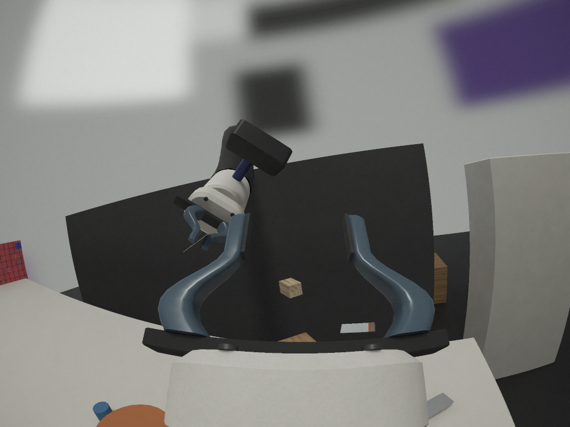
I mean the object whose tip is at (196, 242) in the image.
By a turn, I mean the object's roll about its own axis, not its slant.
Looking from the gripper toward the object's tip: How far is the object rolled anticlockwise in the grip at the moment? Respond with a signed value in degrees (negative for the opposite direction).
24
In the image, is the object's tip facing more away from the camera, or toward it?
Toward
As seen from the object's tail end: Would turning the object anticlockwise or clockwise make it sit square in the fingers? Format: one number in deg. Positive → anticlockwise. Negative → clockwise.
-24
